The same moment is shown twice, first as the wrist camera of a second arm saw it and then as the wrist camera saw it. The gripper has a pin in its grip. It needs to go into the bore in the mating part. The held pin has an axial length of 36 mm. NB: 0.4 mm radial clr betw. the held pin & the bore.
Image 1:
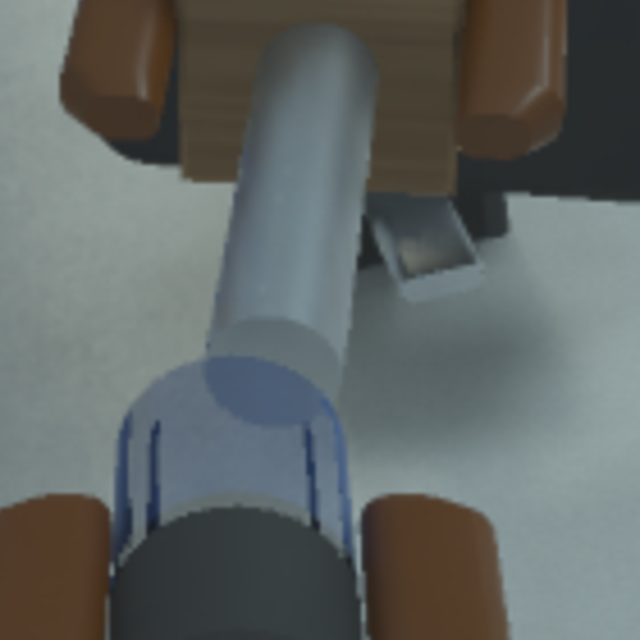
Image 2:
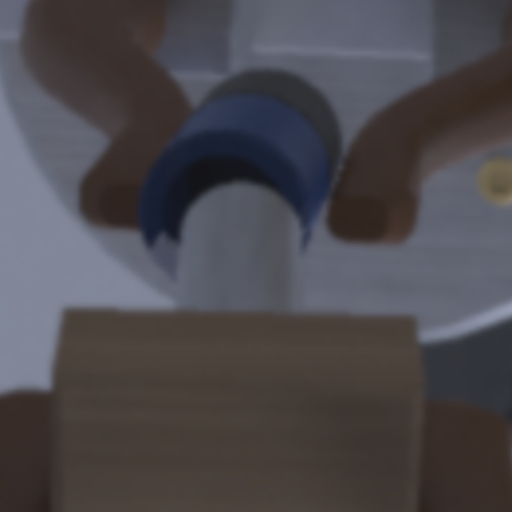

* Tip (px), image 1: [272, 373]
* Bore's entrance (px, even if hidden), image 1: [231, 452]
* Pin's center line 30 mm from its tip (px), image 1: [320, 58]
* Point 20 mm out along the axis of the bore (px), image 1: [226, 259]
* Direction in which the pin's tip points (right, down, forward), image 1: [-0.10, 0.62, -0.78]
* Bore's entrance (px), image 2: [223, 216]
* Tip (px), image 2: [241, 240]
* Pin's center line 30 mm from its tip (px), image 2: [234, 480]
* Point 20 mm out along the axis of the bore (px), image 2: [175, 299]
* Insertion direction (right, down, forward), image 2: [0.14, -0.27, 0.95]
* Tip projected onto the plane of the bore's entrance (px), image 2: [259, 205]
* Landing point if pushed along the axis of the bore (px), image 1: [277, 466]
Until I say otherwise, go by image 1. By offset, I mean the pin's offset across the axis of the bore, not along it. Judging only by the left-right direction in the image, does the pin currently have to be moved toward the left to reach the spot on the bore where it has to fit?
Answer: Yes
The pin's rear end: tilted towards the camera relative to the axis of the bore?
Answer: Yes
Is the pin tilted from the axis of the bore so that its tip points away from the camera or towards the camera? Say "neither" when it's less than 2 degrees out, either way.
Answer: Away
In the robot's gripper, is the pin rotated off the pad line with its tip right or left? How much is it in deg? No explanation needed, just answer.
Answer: 0 degrees
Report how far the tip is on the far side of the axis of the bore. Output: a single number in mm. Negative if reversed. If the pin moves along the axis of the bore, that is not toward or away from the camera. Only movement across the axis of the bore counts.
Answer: 0.9
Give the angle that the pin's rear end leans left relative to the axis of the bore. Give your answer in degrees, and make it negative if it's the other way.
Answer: -7
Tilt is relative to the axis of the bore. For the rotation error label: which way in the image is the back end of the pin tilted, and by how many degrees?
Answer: Right, 7°
